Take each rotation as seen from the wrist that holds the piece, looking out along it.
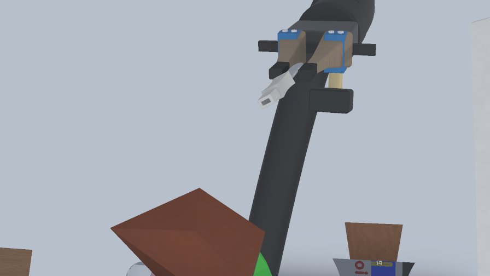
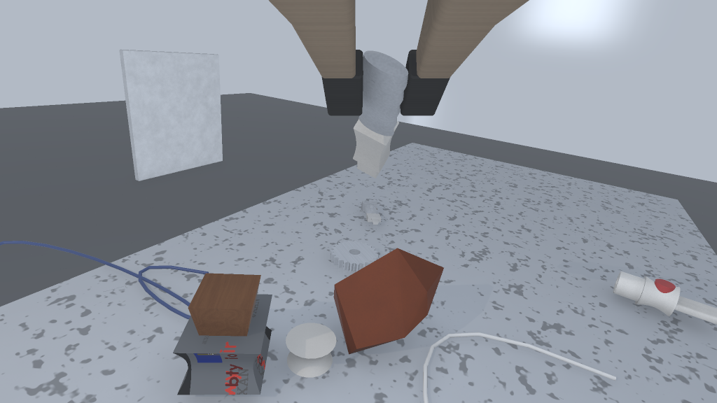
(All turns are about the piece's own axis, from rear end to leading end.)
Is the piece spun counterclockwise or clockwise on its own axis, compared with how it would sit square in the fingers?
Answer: clockwise

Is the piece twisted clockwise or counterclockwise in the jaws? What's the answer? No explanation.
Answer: clockwise
